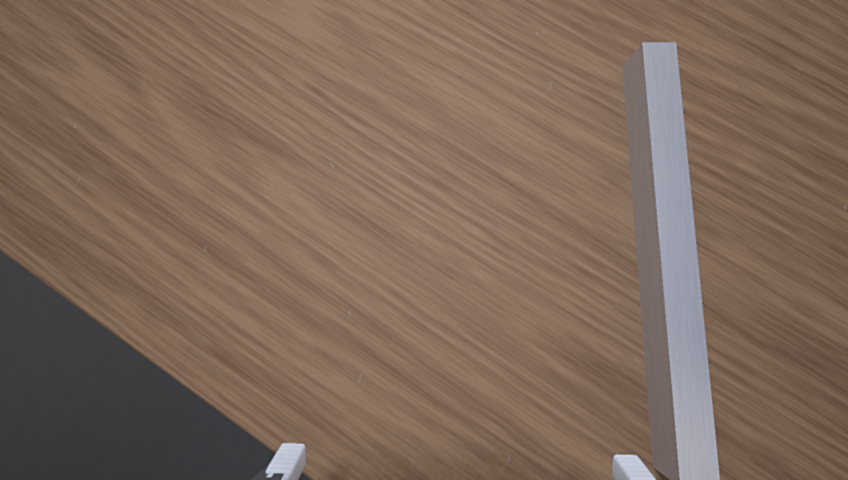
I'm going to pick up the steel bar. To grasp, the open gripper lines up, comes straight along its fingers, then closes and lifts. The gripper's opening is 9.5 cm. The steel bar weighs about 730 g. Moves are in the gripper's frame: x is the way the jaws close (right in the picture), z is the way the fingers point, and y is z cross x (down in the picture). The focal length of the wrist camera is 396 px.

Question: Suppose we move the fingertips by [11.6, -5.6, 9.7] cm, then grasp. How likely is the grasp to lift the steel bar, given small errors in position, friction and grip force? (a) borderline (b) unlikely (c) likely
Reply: c

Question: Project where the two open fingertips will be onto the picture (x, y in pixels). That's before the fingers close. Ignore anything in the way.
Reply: [577, 247] and [757, 251]

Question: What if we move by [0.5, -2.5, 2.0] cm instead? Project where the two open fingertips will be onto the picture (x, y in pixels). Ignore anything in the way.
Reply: [337, 352] and [605, 360]

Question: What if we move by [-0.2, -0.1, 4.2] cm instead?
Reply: [331, 386] and [560, 394]

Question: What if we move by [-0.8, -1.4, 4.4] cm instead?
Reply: [319, 355] and [546, 361]
